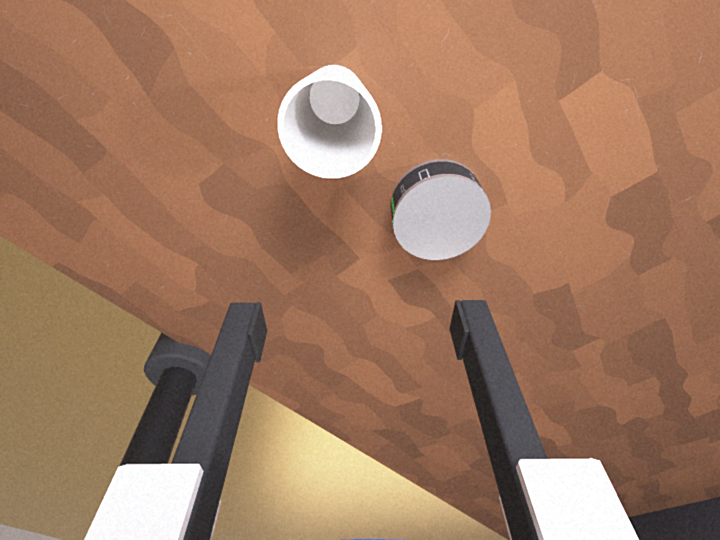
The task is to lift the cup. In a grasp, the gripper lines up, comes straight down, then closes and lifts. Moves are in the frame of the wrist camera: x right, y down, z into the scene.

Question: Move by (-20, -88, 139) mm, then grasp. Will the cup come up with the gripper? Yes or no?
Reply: No
